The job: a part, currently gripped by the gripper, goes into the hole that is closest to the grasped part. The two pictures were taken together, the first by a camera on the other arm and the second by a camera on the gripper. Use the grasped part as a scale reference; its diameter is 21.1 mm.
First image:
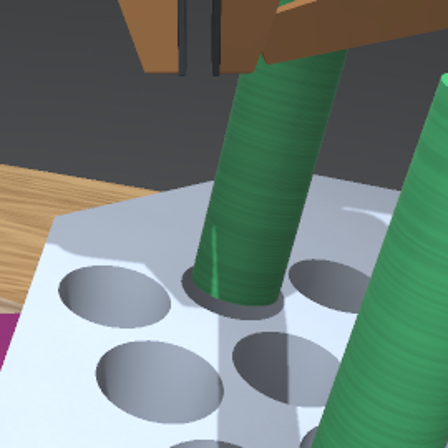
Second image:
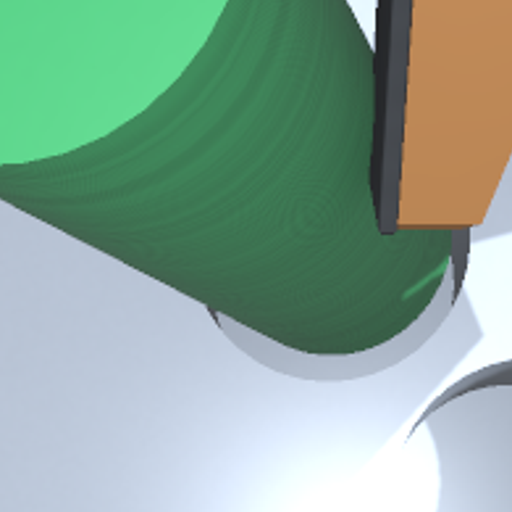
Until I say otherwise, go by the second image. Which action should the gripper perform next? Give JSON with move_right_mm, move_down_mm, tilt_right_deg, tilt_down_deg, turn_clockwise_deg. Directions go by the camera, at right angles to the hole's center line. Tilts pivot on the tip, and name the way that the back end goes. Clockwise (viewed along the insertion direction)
{"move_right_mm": -0.3, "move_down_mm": 0.2, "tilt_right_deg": 7, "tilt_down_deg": -1, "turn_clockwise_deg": 0}
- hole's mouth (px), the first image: (233, 289)
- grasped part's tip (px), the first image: (235, 285)
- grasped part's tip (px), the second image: (333, 235)
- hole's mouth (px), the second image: (329, 240)
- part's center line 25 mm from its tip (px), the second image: (289, 192)
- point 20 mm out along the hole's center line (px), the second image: (326, 202)
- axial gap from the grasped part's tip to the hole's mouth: 1 mm
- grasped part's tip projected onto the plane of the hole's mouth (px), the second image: (333, 238)
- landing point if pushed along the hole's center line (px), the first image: (233, 290)
